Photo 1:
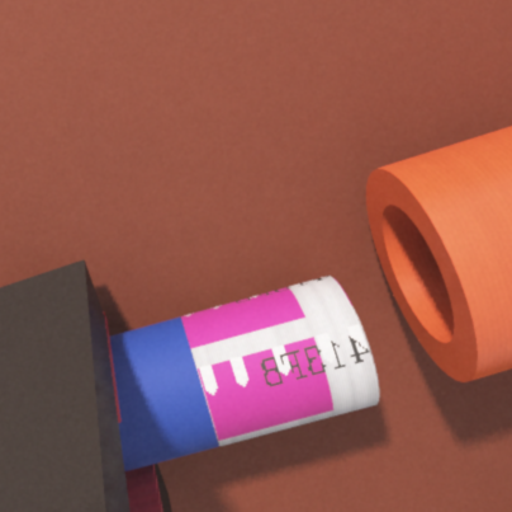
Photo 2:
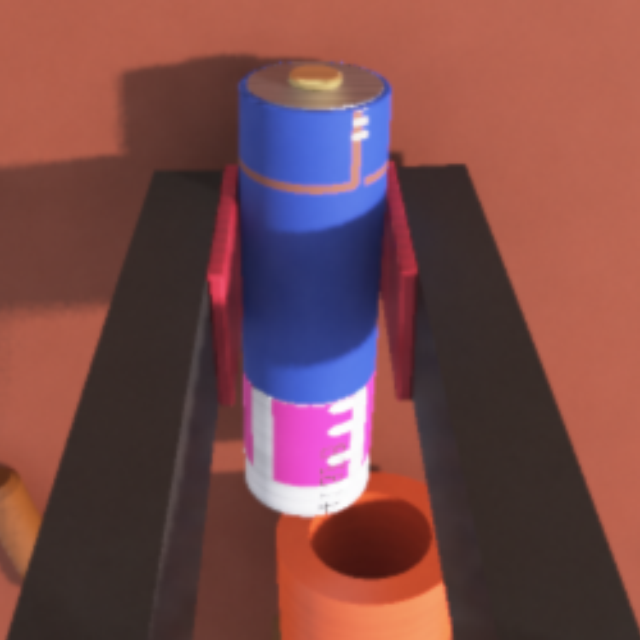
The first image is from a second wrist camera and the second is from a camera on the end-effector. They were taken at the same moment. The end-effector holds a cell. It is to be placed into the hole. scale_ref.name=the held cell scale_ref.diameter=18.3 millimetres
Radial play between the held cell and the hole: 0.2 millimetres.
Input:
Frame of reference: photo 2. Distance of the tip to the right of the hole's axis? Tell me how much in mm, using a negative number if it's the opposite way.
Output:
-9.9
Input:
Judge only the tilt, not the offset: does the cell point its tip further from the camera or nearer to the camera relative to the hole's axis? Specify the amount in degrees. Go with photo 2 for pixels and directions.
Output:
Nearer, 1°
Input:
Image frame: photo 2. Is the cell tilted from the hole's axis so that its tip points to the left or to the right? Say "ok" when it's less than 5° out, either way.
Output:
ok
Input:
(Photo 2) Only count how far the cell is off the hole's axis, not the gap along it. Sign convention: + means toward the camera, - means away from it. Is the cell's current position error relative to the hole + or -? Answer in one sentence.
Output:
The error is -.
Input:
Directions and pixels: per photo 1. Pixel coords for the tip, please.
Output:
[352, 338]
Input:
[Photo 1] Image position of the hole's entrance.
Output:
[415, 272]
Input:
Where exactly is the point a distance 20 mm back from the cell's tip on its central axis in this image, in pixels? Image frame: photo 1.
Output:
[216, 375]
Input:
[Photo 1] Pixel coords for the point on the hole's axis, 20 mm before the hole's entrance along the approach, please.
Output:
[270, 316]
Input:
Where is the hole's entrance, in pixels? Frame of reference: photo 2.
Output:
[370, 534]
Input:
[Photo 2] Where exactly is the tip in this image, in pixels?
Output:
[306, 475]
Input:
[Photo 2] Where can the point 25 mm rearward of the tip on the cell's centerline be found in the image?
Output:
[309, 350]
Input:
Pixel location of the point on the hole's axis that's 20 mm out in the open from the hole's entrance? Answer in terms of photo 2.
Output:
[374, 446]
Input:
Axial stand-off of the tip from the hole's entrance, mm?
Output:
9.0 mm
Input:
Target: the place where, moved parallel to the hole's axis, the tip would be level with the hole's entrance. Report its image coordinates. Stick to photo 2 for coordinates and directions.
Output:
[306, 512]
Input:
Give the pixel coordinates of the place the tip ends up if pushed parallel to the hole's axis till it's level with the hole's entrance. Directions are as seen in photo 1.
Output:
[414, 319]
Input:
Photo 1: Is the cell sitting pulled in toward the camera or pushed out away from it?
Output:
Pushed out away from the camera, 9.3 mm.
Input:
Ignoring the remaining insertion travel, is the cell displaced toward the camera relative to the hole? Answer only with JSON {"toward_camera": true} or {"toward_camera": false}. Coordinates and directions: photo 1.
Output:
{"toward_camera": false}
